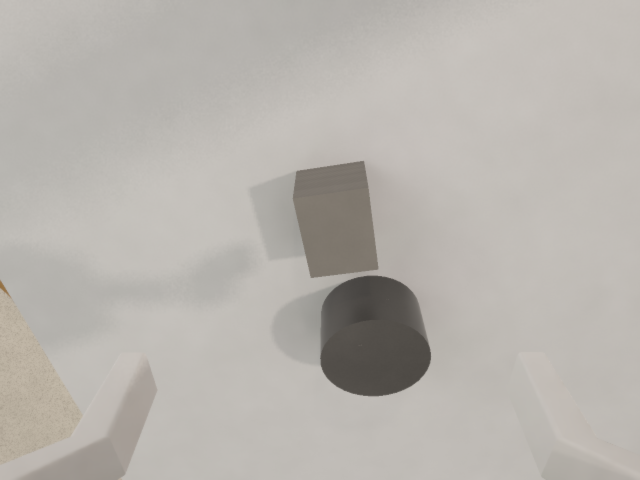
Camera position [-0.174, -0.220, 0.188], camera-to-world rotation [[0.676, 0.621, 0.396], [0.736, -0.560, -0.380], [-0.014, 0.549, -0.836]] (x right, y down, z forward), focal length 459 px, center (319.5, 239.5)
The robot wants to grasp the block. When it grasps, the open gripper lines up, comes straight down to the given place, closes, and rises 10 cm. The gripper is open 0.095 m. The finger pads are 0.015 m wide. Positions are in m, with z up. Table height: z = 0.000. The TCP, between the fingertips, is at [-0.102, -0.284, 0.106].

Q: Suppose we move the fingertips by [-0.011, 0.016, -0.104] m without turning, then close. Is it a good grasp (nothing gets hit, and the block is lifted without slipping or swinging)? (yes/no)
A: no
